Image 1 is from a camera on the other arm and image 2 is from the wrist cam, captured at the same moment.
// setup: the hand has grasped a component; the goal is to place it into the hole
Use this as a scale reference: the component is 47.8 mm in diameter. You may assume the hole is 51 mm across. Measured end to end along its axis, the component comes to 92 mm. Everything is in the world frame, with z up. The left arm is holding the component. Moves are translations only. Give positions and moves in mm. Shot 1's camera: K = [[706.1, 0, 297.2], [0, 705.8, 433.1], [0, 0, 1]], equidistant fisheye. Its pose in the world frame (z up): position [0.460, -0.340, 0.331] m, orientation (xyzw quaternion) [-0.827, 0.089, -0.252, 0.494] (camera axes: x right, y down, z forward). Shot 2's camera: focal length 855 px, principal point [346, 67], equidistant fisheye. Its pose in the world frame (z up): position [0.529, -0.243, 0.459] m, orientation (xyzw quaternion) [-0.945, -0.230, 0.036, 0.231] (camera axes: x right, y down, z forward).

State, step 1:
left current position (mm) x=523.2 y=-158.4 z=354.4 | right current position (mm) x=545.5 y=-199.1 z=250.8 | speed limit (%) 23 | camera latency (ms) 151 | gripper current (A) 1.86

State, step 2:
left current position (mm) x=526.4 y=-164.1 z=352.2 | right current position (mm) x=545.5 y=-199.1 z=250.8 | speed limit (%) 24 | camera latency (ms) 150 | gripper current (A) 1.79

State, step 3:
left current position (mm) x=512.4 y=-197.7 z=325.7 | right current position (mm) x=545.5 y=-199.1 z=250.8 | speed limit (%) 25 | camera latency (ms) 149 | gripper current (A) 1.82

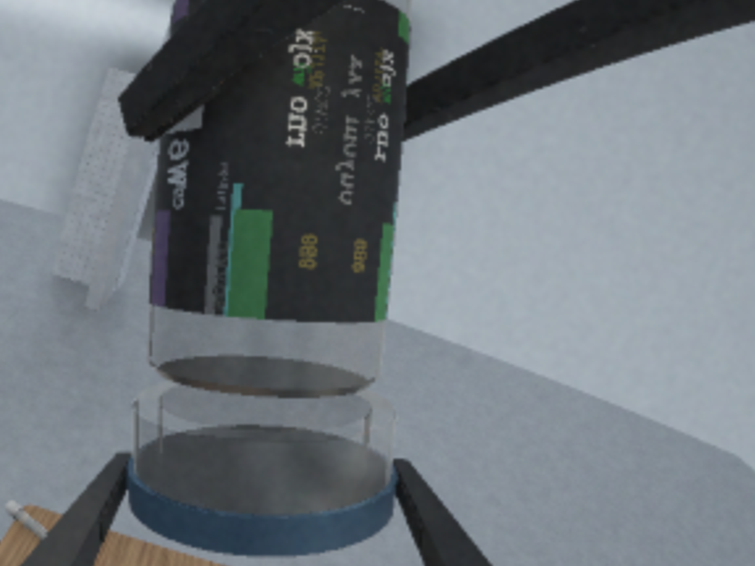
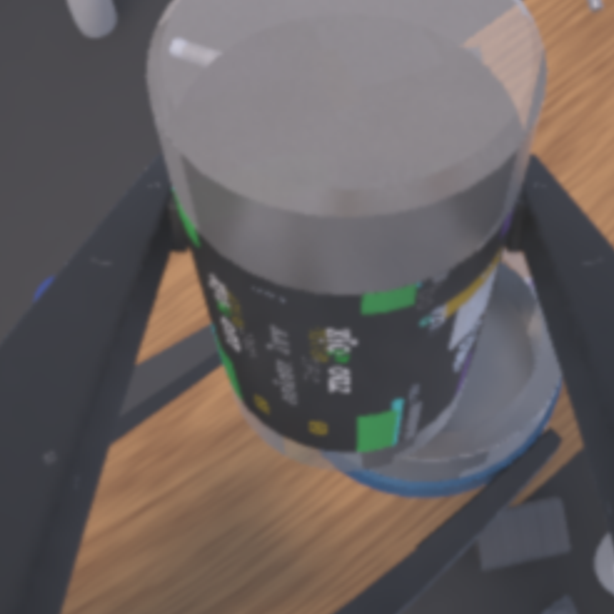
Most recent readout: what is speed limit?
25%
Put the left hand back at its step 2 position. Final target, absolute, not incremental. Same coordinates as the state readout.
x=526.4 y=-164.1 z=352.2
